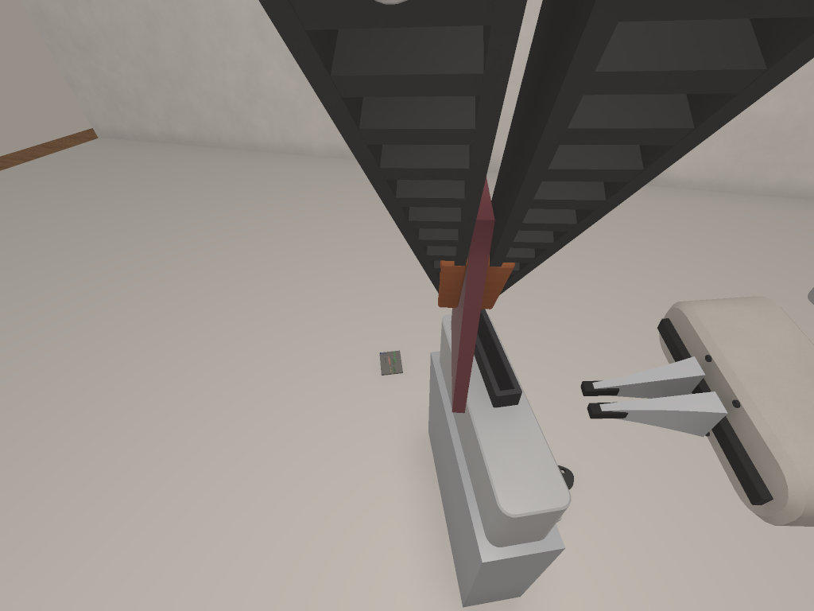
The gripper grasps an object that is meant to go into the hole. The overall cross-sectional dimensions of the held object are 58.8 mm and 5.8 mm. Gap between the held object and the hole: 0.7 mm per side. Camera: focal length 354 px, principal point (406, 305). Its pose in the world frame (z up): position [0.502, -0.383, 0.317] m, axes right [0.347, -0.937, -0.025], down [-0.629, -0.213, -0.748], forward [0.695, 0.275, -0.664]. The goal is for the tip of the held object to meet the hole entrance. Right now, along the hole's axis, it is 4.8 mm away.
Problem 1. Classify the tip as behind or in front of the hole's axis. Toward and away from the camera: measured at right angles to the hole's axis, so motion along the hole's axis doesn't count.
In front
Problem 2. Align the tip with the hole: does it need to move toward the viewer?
No
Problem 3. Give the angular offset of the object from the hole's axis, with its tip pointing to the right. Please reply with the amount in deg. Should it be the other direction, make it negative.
0
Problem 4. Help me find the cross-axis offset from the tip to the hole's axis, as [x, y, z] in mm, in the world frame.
[21.9, -12.9, 0.0]
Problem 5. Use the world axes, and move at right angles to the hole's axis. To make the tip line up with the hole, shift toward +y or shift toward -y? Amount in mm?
-y, 12.9 mm
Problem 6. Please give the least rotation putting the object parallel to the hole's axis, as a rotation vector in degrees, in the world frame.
[0, 1, 0]
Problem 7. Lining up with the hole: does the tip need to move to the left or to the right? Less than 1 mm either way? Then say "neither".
Right
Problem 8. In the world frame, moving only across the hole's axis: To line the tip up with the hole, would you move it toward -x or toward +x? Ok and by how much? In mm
+x, 21.9 mm
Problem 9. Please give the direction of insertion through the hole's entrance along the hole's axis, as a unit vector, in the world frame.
[0.00, 0.00, -1.00]
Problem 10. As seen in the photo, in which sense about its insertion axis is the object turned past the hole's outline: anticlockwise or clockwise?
clockwise
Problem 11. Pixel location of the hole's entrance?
(488, 344)
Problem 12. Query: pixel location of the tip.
(457, 362)
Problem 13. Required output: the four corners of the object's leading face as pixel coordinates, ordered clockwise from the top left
(451, 321), (461, 322), (464, 413), (452, 412)
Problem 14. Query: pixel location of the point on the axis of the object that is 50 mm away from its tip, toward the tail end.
(465, 287)
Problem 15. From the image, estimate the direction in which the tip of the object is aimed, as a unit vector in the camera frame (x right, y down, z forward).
[0.03, 0.74, 0.67]
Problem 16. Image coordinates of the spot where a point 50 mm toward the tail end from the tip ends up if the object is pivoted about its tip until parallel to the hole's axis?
(465, 286)
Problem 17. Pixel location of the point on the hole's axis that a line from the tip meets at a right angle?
(489, 338)
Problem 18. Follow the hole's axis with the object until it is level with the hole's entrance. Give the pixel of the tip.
(456, 367)
